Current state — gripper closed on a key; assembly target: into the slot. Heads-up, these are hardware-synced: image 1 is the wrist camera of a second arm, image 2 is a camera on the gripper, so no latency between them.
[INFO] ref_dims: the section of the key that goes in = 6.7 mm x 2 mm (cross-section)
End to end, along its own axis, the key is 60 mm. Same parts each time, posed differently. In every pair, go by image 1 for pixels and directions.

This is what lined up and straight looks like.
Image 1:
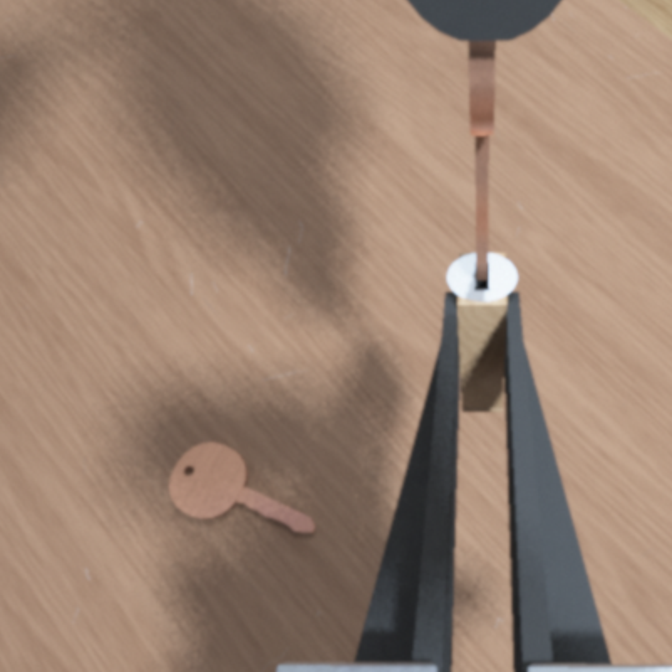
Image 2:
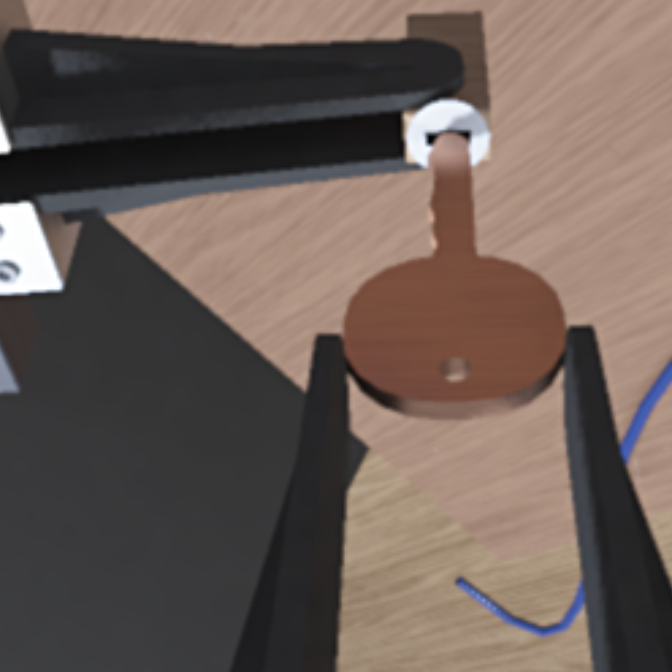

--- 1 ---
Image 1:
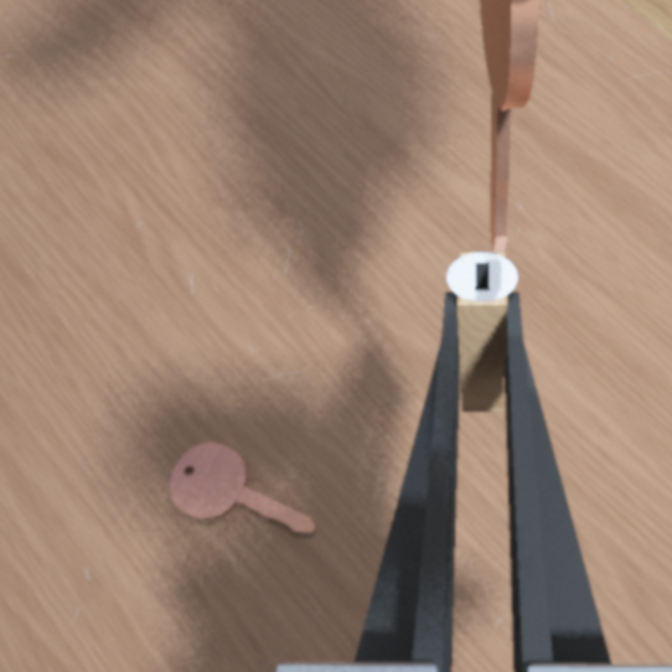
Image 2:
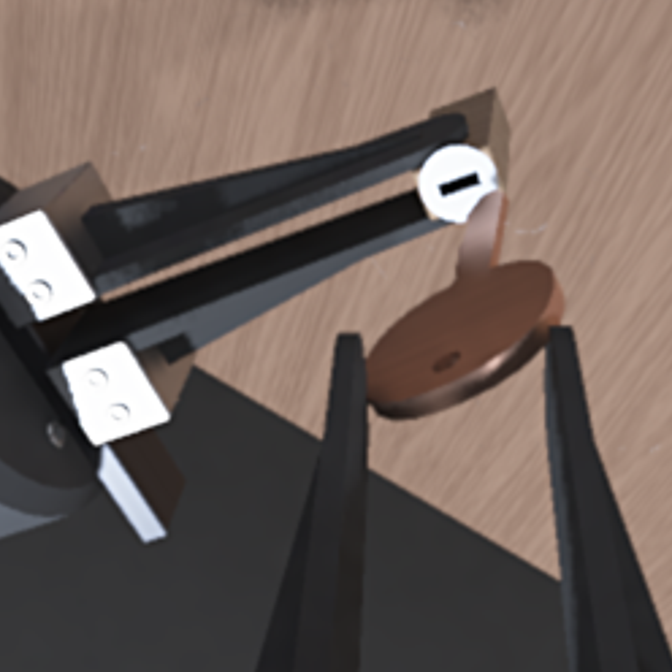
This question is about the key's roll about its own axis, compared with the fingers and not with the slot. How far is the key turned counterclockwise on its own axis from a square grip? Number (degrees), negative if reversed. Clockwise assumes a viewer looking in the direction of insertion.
27.6
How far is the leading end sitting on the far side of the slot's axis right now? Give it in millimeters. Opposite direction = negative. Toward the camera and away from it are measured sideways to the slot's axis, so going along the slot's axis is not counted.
4.4
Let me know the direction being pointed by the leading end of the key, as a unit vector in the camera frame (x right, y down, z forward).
[0.01, 0.62, 0.79]

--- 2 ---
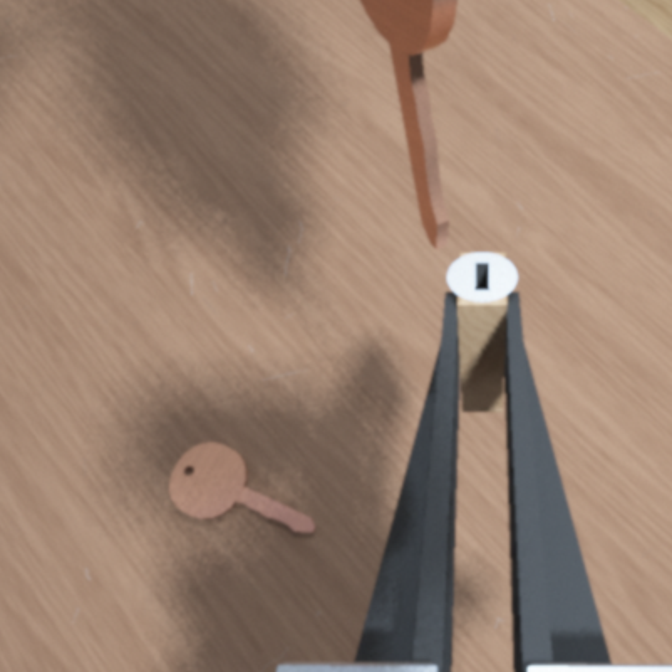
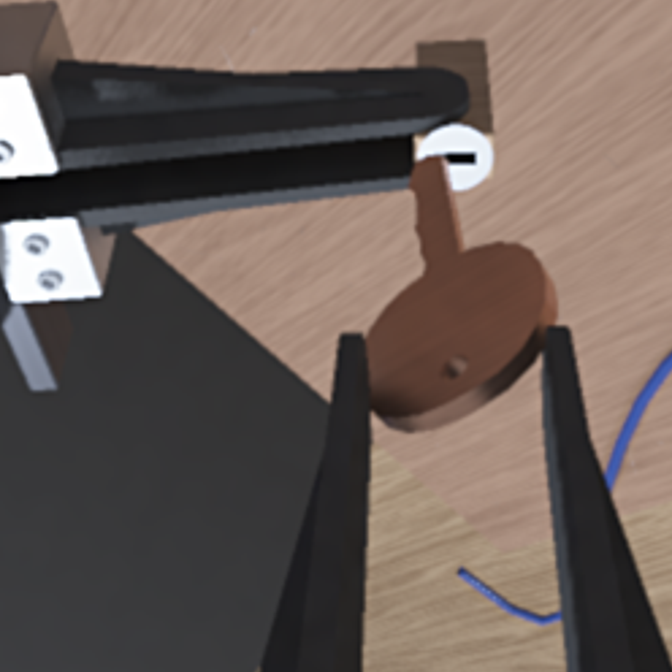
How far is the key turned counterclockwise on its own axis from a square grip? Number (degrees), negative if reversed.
30.9
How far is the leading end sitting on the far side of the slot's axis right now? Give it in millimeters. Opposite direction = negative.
-4.5
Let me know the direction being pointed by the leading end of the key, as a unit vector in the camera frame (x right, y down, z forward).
[0.09, 0.71, 0.70]

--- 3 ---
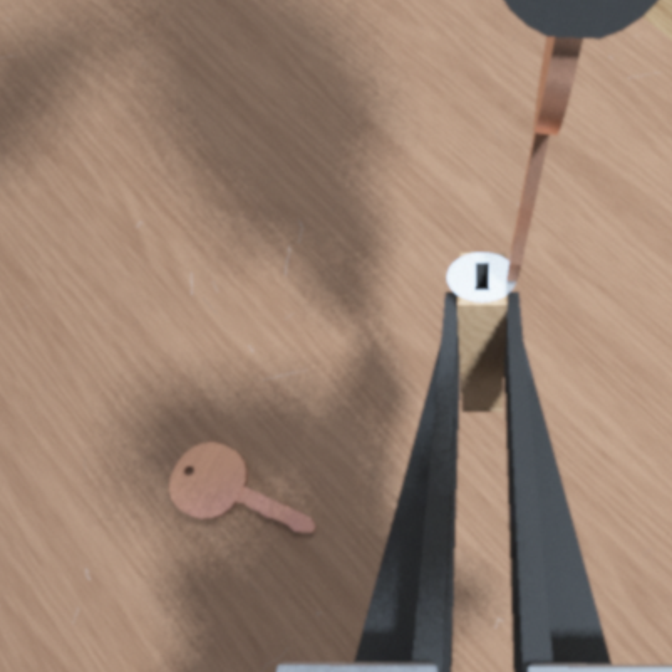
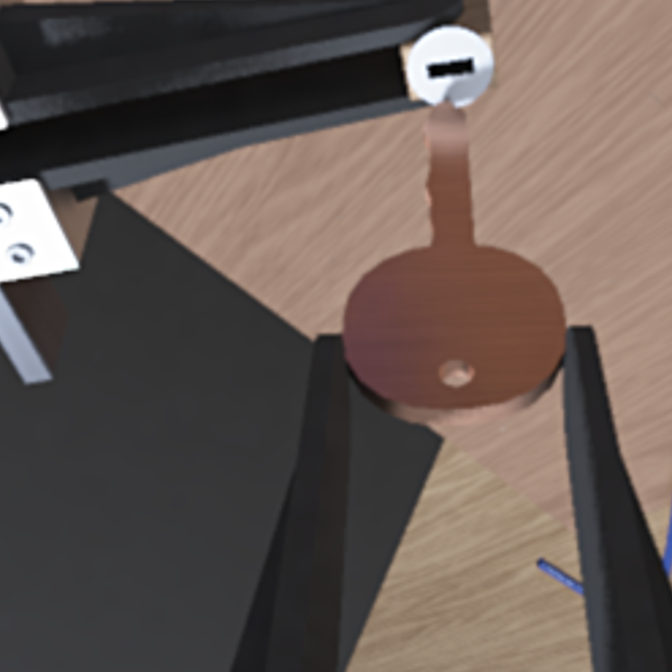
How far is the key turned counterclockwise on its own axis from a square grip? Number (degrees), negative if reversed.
0.0
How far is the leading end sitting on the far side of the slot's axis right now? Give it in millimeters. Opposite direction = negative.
-1.7
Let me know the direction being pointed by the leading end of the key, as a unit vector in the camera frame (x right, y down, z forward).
[-0.10, 0.65, 0.76]
